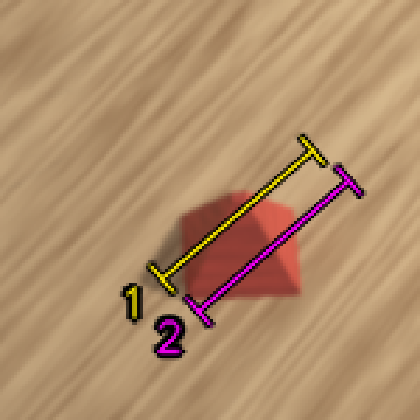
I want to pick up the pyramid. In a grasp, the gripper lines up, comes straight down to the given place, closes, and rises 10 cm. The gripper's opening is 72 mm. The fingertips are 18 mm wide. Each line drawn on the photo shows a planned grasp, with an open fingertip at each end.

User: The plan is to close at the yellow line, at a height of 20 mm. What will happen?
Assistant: It slips out of the fingers as they lift.
